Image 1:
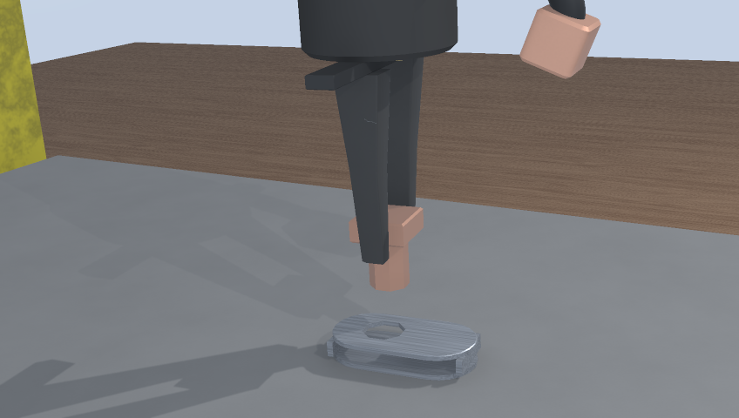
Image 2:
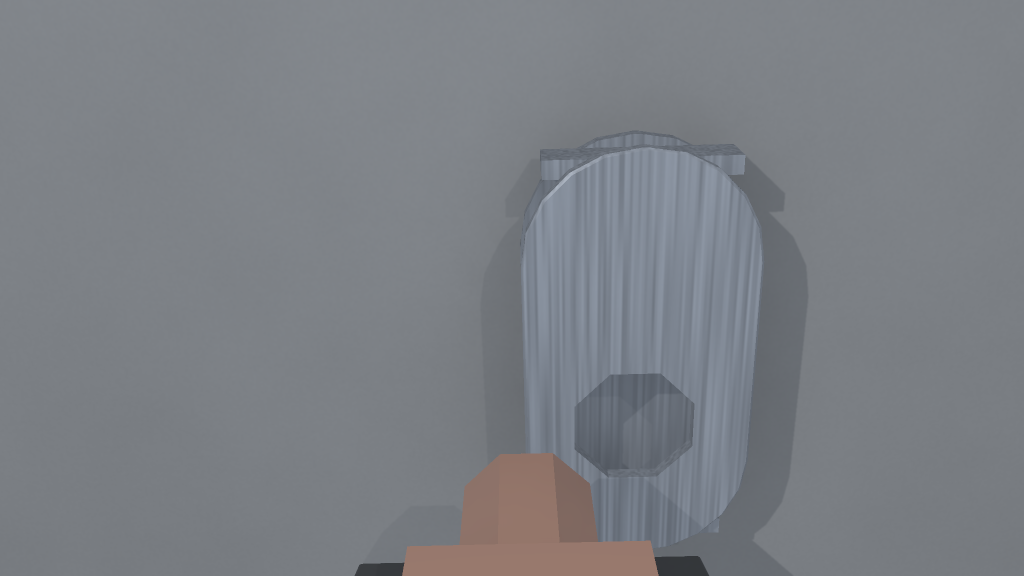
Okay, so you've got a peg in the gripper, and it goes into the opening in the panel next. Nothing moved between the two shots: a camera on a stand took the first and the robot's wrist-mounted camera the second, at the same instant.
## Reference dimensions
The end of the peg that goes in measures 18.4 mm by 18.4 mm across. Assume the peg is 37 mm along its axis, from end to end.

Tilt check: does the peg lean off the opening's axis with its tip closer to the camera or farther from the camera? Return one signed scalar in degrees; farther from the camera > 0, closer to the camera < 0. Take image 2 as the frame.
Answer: 0
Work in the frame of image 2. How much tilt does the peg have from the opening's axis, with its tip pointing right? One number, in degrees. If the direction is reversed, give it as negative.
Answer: 0
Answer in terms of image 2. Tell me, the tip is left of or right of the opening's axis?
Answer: Left
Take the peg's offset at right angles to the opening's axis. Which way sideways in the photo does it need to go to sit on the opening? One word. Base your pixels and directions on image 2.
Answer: right
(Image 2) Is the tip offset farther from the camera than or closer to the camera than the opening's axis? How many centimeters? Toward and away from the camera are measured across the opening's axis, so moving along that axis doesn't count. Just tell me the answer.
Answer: 0.10 cm farther
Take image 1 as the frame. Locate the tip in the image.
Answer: (389, 283)
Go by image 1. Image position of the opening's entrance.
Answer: (383, 329)
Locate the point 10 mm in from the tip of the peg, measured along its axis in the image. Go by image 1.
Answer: (388, 264)
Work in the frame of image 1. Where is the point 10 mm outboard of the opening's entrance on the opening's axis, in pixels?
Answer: (382, 311)
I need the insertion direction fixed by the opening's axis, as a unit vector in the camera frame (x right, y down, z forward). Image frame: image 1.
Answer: [0.05, 0.95, 0.31]
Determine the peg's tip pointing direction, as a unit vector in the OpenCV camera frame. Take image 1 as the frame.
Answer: [0.05, 0.95, 0.31]
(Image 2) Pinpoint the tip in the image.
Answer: (527, 506)
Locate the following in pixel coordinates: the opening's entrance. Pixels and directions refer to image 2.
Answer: (633, 426)
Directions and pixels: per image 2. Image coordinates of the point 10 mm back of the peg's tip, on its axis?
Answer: (528, 550)
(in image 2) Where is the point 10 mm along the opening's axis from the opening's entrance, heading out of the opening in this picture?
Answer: (642, 460)
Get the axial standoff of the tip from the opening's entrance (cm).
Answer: 1.68
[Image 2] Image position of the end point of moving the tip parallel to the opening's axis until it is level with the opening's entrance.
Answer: (526, 445)
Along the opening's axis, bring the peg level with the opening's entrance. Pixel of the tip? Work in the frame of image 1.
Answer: (391, 314)
